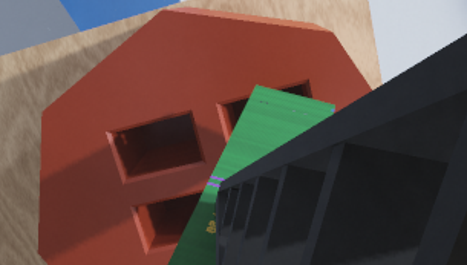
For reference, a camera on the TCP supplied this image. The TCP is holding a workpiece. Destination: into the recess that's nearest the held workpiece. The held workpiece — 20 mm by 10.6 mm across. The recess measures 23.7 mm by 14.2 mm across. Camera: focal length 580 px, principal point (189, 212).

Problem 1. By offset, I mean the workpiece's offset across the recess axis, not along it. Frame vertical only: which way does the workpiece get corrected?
Toward the bottom
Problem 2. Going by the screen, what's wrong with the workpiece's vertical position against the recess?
It's high
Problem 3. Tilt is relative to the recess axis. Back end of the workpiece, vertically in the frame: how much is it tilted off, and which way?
17°, down
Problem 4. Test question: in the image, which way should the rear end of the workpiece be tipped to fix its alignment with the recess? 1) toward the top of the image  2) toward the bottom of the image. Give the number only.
1
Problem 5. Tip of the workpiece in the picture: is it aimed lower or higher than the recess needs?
higher
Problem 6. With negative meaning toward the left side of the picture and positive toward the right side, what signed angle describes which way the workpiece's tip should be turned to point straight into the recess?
-11°
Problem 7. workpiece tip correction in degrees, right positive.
-11
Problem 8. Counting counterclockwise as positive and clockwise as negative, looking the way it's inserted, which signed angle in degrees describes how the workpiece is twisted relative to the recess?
-27°
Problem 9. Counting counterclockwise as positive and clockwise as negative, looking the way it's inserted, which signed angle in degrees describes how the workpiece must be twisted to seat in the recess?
27°
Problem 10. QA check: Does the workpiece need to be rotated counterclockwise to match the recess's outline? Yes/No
Yes
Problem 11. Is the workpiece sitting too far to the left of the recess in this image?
No
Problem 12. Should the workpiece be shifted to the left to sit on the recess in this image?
Yes
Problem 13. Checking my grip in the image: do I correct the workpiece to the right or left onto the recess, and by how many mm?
Left, 5.2 mm
